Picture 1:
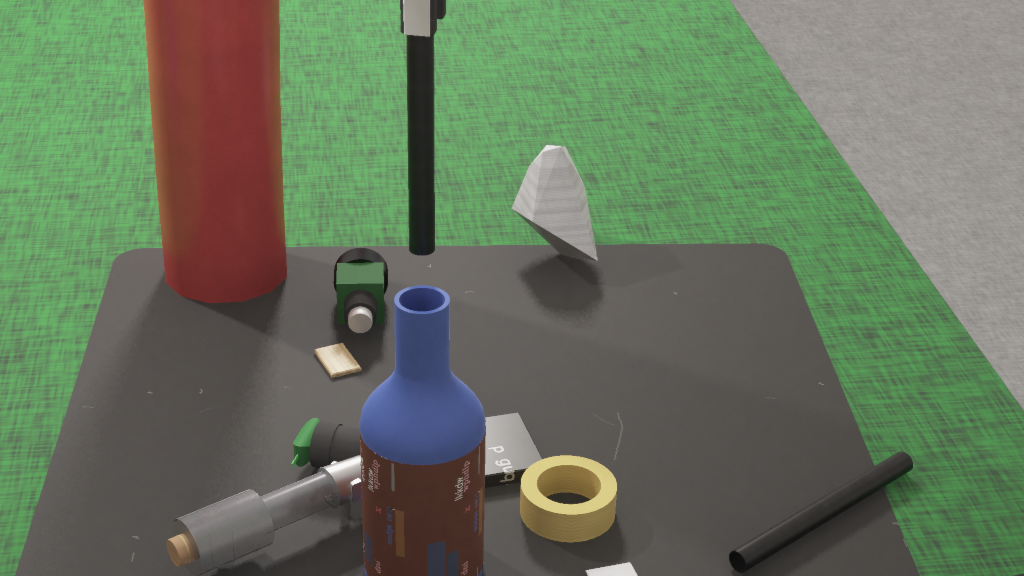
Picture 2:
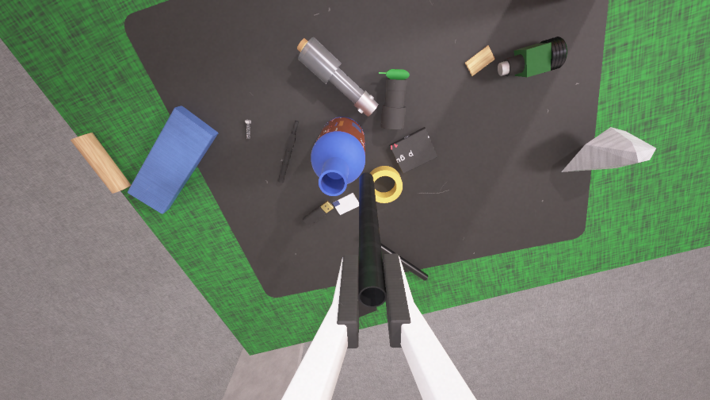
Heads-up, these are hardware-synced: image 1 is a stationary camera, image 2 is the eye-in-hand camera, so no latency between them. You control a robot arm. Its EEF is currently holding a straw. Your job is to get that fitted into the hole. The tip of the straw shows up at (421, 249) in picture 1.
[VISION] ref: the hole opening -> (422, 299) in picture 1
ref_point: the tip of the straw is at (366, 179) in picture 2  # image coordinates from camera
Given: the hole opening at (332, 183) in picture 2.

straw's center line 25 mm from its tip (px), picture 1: (421, 193)
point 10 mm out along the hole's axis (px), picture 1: (421, 277)
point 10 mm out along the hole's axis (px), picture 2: (331, 188)
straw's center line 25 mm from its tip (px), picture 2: (367, 193)
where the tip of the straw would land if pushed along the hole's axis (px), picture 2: (366, 175)
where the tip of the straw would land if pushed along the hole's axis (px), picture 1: (422, 266)

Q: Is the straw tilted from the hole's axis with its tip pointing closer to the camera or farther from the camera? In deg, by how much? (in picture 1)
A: 0°

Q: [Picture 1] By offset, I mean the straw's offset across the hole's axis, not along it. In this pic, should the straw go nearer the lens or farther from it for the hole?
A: Nearer

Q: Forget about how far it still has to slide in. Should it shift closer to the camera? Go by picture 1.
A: Yes

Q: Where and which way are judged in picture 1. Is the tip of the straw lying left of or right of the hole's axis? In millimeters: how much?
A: 0.1 mm right

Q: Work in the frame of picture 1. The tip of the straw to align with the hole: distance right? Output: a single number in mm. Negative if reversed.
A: -0.1

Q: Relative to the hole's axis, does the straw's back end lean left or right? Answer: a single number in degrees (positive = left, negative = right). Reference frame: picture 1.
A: 0
